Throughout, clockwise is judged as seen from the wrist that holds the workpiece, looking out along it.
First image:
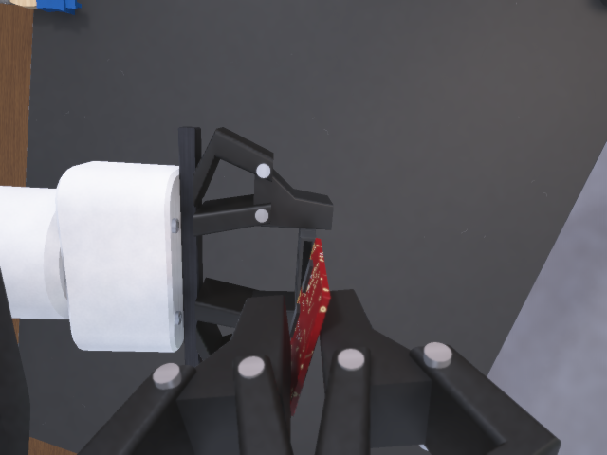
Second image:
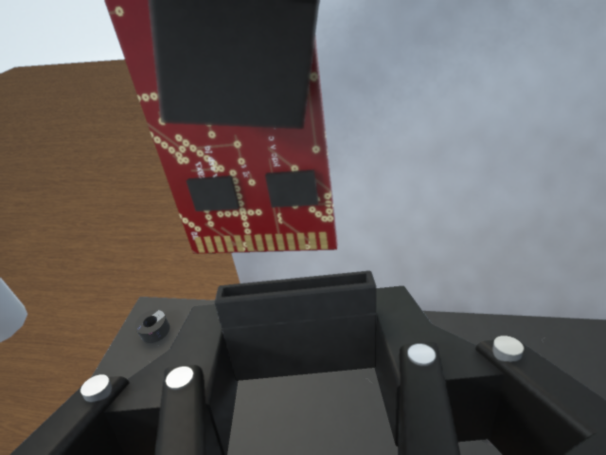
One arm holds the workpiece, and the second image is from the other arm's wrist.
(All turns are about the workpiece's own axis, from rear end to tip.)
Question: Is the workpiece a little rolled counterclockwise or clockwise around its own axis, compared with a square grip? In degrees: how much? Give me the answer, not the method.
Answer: clockwise, 20°
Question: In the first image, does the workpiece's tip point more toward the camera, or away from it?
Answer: away
